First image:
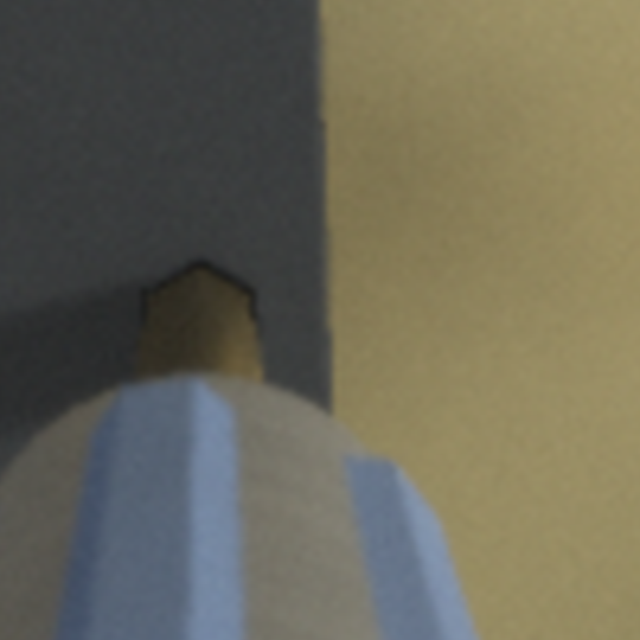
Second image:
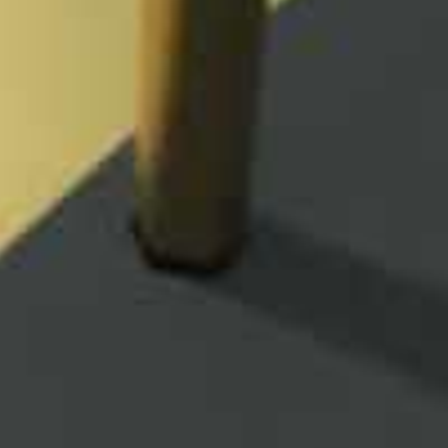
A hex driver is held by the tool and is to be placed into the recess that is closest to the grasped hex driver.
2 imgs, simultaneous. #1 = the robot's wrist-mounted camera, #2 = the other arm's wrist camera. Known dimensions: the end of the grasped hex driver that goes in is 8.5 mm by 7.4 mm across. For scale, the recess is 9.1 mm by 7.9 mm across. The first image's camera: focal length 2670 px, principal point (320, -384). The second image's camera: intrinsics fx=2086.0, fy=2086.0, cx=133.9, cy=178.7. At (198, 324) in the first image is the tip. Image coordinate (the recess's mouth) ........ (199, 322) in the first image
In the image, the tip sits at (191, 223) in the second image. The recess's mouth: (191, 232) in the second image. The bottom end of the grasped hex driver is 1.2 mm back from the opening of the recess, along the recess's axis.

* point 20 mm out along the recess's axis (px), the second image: (214, 53)
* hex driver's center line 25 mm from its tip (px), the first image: (197, 398)
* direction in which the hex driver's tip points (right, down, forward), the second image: [-0.02, 0.64, 0.77]
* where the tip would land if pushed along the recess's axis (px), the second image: (189, 233)
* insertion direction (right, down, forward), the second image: [-0.06, 0.62, 0.78]
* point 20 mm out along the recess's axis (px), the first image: (186, 383)
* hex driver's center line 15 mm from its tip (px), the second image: (199, 87)
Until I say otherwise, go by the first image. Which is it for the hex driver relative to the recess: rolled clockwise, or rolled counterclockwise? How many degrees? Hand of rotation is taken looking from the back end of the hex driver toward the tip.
2° clockwise
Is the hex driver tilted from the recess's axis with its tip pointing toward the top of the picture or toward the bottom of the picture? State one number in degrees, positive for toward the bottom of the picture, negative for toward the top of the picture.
+1
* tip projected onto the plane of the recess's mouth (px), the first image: (199, 320)
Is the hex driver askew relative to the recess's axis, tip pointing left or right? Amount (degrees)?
2° left
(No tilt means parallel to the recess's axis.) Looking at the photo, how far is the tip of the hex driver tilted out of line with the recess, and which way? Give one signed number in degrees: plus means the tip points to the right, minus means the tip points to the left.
-2°
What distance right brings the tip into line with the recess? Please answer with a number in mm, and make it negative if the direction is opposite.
0.0
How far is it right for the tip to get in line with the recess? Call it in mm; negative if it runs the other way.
0.0
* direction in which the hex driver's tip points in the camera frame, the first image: [-0.04, 0.07, 1.00]
